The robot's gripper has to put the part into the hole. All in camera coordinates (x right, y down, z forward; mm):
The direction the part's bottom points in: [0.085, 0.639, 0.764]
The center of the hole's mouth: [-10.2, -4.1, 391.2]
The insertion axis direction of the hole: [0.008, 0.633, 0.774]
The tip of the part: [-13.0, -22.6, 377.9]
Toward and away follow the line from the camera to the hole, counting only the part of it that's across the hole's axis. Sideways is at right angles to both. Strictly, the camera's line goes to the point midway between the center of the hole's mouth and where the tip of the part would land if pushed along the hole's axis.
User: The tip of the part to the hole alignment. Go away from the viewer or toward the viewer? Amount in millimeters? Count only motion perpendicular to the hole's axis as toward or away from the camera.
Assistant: Toward, 6.0 mm
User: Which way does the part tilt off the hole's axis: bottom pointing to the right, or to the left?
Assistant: Right
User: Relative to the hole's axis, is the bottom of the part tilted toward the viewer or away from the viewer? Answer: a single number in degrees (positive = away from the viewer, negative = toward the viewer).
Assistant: -0.9
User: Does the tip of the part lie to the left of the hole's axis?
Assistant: Yes
